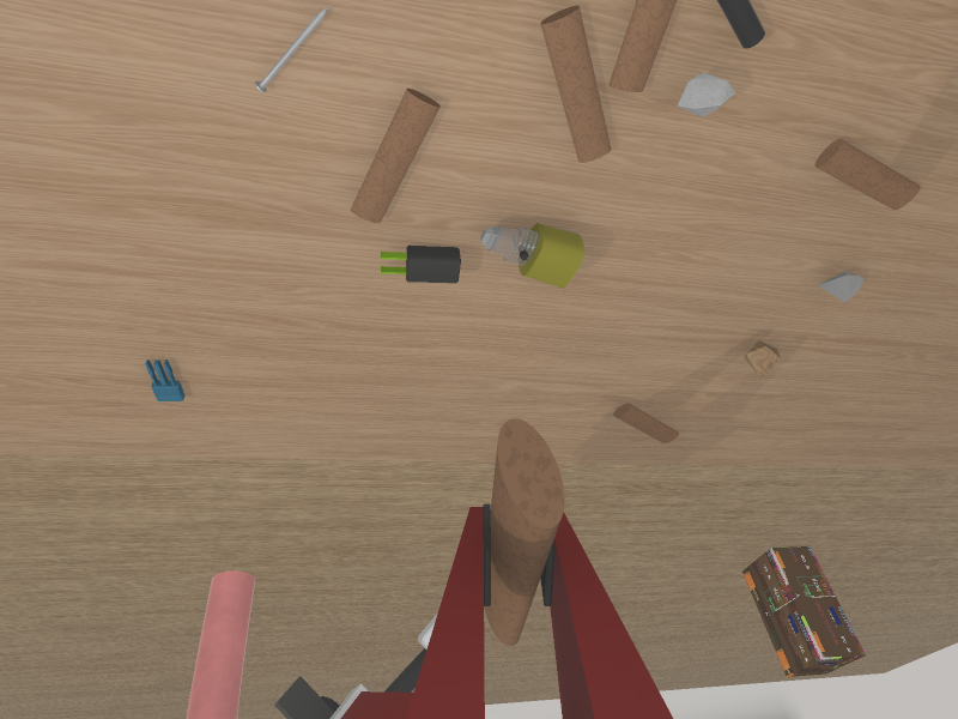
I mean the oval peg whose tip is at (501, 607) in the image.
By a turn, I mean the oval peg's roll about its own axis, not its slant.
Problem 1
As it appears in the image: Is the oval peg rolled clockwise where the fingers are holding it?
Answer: No
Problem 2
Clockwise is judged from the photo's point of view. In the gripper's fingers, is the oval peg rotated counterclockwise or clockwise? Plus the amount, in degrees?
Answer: 15° counterclockwise
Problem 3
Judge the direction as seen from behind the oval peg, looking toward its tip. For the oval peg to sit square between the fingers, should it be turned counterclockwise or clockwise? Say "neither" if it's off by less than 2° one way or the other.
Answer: Clockwise
